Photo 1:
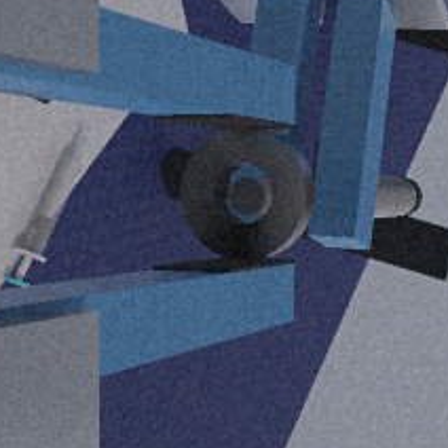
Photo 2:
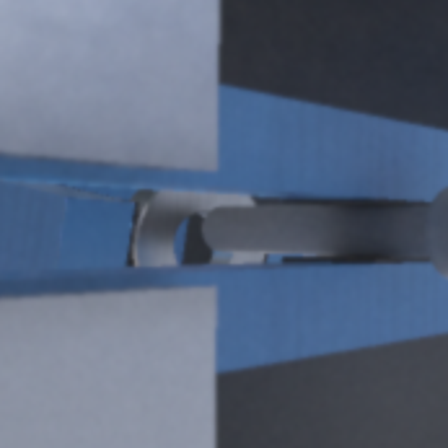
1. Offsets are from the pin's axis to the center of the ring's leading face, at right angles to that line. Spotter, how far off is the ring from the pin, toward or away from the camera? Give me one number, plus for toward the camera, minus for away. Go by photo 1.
+2 mm
